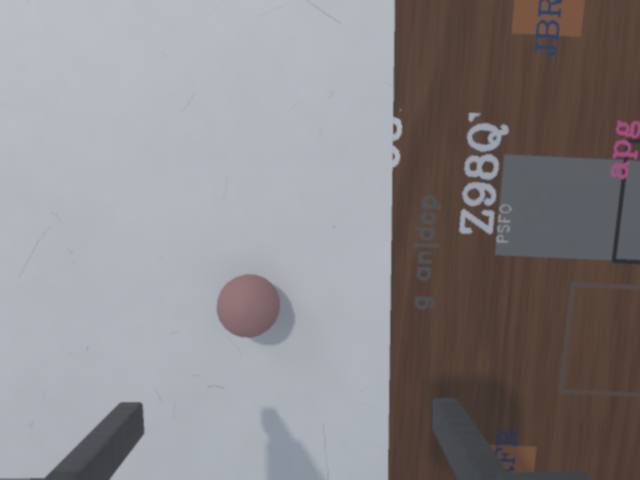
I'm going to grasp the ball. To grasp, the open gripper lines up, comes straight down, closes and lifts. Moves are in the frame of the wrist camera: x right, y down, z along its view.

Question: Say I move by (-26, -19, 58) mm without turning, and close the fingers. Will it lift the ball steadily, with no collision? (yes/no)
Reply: no

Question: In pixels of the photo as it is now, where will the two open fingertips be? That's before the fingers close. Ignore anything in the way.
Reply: (147, 317) and (339, 315)

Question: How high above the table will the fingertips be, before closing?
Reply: 27 mm

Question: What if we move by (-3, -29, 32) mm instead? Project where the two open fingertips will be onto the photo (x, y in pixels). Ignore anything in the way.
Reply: (176, 305) and (401, 302)
